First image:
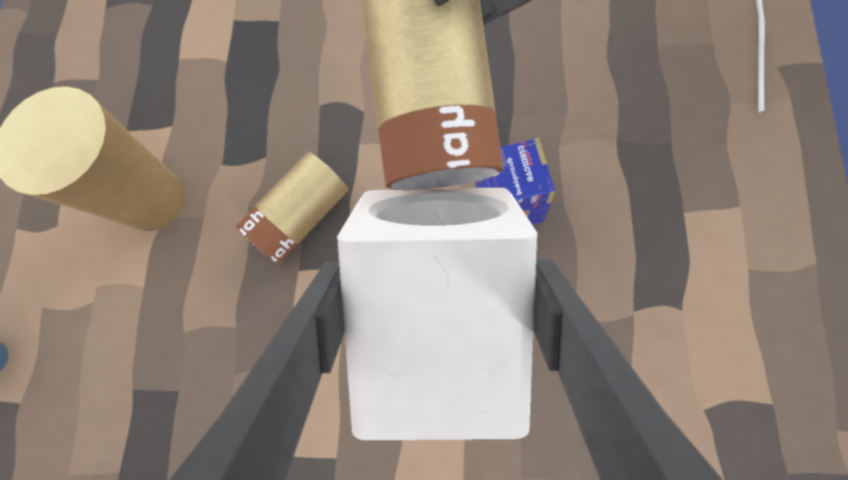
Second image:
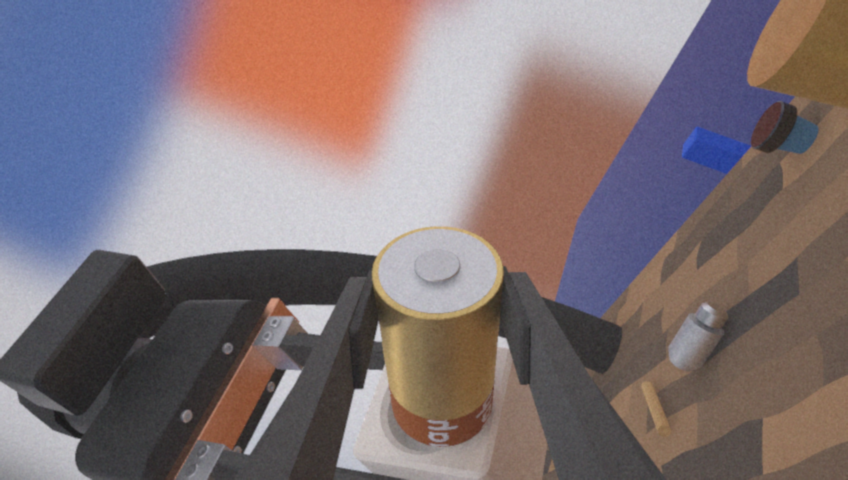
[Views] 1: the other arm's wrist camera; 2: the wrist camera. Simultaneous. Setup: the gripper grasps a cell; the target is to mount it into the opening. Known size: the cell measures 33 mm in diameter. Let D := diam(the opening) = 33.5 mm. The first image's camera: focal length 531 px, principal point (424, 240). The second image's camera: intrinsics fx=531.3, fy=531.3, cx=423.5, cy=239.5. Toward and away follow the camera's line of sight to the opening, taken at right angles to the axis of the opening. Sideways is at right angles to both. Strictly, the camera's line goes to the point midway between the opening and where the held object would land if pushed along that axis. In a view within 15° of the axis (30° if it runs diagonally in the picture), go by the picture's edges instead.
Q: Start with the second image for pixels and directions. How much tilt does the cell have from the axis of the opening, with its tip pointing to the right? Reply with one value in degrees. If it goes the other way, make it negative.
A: -17.5
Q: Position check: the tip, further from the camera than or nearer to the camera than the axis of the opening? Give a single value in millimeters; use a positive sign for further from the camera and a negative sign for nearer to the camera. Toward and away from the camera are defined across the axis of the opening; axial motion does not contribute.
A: -7
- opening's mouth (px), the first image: (438, 207)
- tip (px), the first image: (444, 180)
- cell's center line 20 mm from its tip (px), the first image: (434, 109)
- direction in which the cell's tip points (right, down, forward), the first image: [0.13, 0.99, -0.04]
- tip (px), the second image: (441, 399)
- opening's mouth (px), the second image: (429, 400)
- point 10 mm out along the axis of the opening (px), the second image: (417, 386)
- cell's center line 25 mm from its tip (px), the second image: (440, 353)
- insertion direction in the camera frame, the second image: [0.39, 0.68, 0.62]
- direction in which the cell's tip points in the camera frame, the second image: [0.04, 0.74, 0.67]
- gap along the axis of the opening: 6 mm
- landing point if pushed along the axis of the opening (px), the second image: (448, 408)
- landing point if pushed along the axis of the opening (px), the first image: (444, 200)
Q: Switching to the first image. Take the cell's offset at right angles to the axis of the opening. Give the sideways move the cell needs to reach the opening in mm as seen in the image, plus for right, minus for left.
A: -2 mm
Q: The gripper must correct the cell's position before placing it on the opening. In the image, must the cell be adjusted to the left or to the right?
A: To the left
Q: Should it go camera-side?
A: Yes.
